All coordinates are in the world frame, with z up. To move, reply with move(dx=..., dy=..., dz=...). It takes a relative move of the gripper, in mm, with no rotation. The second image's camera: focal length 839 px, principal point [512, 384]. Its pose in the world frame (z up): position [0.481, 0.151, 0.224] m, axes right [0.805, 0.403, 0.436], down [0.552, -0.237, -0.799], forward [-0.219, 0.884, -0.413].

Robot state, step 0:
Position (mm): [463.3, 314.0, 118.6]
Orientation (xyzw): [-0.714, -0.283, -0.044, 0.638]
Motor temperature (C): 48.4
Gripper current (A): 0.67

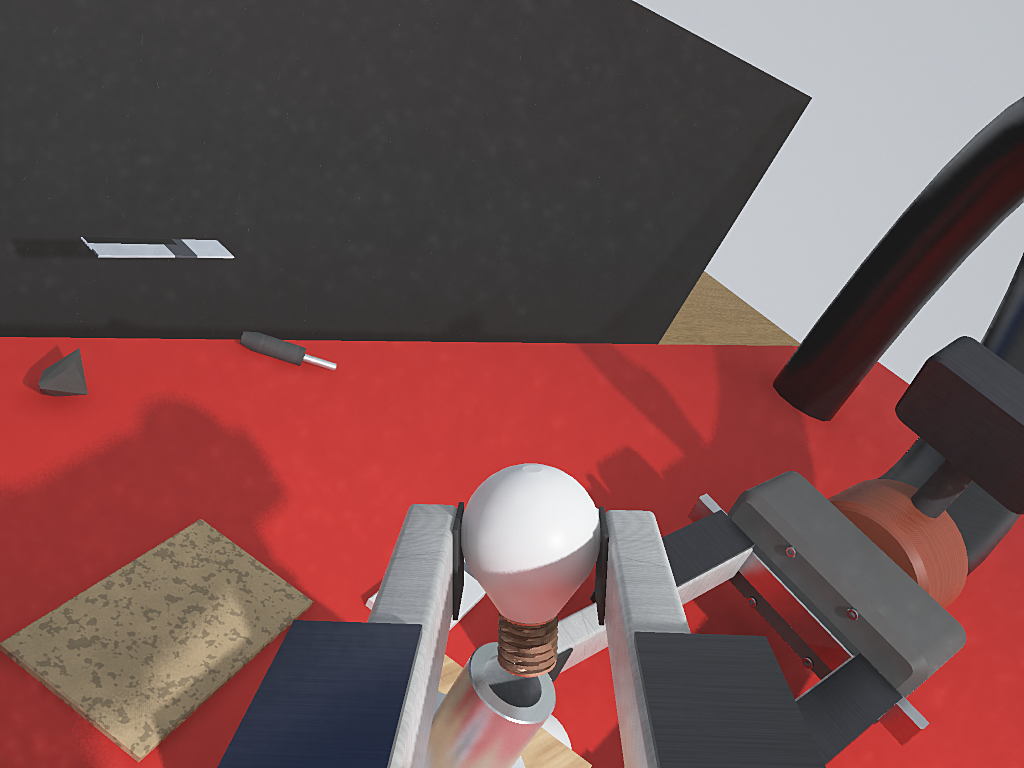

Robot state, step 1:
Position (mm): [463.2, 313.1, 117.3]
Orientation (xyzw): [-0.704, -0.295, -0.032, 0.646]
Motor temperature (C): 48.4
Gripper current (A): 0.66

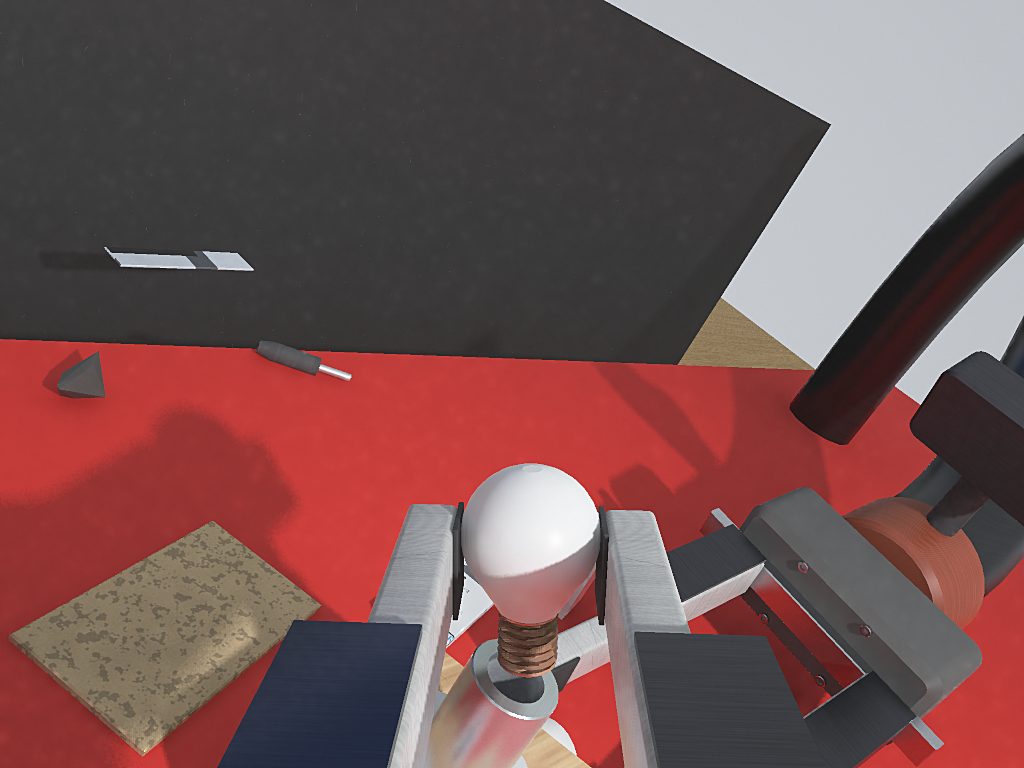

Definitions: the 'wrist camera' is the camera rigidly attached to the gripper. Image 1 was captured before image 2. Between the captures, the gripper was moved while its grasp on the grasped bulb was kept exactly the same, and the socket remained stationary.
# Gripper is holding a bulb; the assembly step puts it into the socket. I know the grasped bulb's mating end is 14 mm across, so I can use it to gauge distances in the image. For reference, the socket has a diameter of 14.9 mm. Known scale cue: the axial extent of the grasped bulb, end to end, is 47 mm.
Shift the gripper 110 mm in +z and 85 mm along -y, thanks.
move(dx=0.0, dy=-85.0, dz=110.0)
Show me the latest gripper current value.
0.66 A
